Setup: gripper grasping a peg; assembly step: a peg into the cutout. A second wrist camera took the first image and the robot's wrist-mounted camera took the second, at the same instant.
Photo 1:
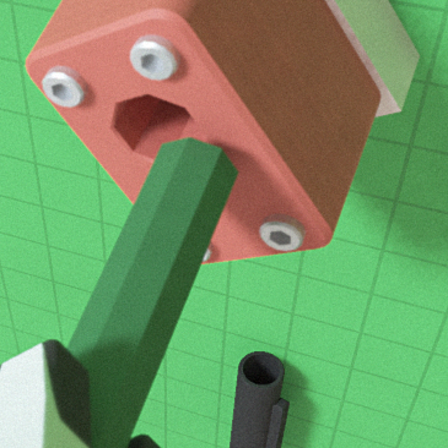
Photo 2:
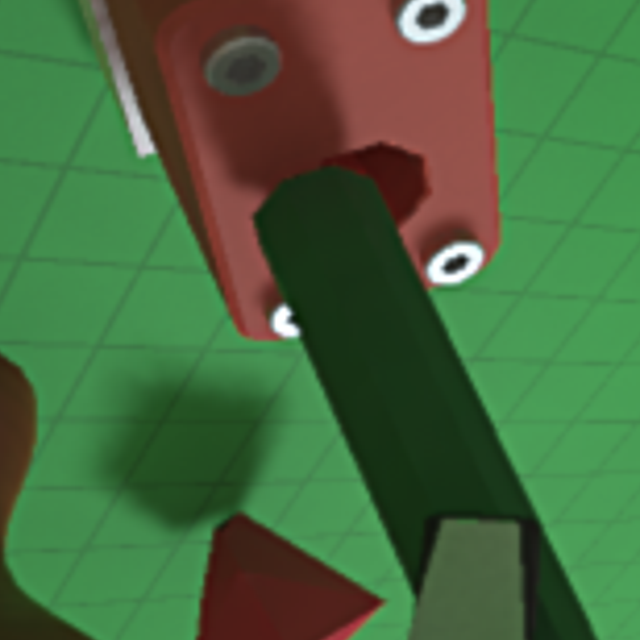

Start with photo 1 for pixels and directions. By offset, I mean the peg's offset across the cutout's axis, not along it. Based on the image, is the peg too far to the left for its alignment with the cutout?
No
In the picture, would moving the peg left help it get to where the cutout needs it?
Yes
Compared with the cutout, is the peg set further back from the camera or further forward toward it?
Further forward
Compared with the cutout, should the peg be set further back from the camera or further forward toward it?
Further back
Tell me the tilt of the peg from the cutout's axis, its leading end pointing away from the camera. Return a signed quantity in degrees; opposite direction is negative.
1
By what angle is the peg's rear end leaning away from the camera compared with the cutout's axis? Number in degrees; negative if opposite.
-1
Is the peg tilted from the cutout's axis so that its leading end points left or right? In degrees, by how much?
Left, 1 degree
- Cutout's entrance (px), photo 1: [157, 132]
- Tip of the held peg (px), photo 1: [198, 164]
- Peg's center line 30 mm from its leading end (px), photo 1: [115, 354]
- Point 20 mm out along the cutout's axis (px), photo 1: [100, 248]
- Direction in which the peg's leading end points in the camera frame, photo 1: [0.41, -0.76, 0.50]
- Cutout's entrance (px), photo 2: [362, 197]
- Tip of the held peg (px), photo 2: [313, 207]
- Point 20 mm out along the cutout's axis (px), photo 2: [453, 375]
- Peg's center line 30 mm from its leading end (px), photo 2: [449, 499]
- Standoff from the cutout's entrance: 3 mm
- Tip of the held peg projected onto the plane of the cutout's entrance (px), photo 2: [300, 181]
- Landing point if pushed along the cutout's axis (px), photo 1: [205, 148]
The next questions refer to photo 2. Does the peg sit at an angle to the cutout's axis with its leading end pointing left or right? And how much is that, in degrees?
Right, 1 degree
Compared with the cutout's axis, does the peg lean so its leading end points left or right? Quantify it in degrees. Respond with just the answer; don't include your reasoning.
Right, 1 degree
